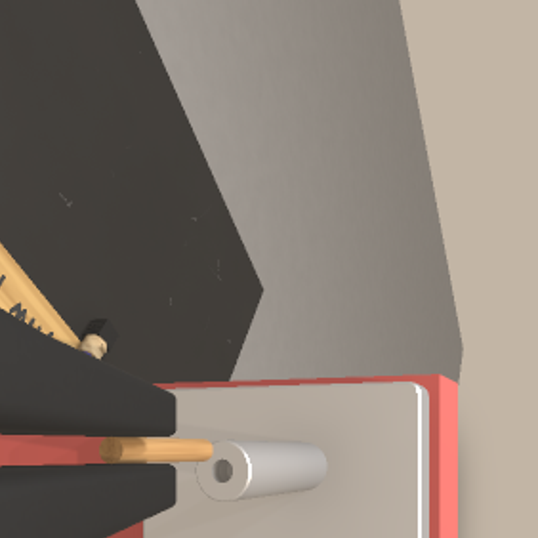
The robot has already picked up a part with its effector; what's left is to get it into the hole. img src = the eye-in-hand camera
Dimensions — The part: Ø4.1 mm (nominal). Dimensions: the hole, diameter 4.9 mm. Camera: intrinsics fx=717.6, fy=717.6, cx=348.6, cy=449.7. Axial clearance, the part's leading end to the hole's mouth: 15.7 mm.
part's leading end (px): (203, 450)
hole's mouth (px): (222, 471)
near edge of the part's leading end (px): (213, 449)
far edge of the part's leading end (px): (193, 450)
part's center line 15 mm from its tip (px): (157, 450)
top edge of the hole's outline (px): (221, 459)
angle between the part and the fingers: 0°
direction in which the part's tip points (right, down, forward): [0.31, 0.00, 0.95]
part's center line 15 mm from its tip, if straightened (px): (157, 450)
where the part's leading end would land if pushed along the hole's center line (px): (241, 450)
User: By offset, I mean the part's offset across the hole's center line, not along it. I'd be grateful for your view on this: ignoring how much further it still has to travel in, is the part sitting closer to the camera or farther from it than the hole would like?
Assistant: closer
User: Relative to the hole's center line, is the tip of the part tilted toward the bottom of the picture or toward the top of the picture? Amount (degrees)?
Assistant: 0°
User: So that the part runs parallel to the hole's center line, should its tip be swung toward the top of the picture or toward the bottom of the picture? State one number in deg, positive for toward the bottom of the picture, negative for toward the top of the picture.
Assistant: 0
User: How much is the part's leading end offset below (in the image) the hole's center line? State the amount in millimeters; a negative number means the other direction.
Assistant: -4.2
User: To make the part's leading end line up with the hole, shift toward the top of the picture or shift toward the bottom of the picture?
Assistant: down
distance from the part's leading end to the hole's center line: 6.2 mm
